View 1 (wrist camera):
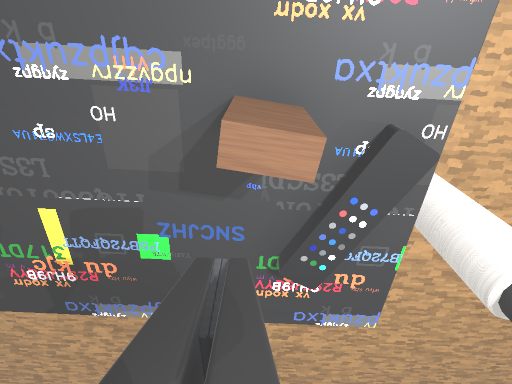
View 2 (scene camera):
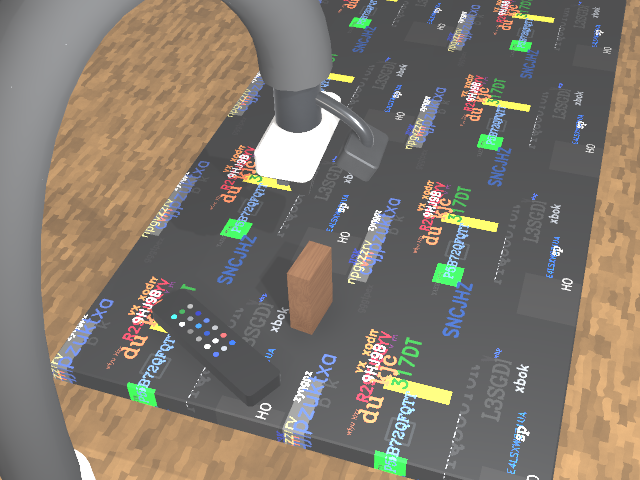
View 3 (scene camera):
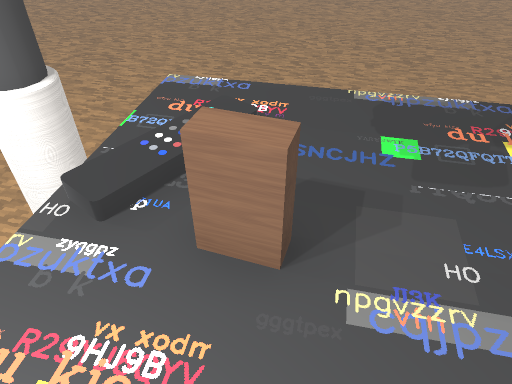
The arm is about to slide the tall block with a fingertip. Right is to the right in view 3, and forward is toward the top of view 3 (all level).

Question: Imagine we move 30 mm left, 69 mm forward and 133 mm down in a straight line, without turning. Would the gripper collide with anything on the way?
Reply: No.
